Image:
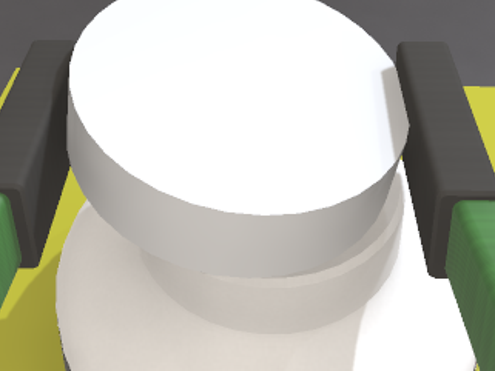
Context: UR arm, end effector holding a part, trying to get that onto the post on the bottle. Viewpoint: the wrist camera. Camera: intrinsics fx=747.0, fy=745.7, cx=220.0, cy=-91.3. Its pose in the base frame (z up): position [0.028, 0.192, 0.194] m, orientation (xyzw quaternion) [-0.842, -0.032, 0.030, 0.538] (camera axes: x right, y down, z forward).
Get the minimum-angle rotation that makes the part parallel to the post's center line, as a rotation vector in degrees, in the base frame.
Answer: [-3, -9, 0]
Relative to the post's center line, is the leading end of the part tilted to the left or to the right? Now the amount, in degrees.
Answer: 8.5° left
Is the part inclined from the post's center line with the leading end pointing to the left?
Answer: yes
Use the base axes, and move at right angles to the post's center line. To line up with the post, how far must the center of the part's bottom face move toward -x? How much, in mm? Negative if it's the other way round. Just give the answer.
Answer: -7
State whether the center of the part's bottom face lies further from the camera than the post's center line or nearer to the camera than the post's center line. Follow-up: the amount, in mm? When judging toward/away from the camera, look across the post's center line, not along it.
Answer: 4 mm nearer
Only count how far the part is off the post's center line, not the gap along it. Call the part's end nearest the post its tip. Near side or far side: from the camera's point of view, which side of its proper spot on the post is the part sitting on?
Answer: Near side
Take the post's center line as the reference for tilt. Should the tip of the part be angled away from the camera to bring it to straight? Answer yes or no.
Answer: no
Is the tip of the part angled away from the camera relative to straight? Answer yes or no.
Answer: yes
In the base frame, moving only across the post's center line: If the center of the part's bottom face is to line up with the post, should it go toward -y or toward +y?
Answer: +y
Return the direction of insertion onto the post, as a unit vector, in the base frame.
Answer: [0.00, 0.00, -1.00]
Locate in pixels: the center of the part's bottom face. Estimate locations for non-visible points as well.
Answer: x=230, y=132
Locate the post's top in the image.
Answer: x=267, y=165
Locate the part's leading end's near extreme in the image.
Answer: x=223, y=277
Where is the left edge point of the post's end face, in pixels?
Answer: x=137, y=163
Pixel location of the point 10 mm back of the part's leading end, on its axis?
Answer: x=238, y=89
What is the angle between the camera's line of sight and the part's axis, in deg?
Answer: 45.4
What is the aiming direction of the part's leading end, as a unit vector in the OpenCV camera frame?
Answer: [-0.13, 0.87, 0.47]
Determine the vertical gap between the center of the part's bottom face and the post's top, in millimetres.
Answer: 11
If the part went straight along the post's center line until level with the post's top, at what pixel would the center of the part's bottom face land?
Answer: x=230, y=179
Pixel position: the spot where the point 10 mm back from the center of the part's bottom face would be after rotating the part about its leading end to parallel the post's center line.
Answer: x=229, y=86
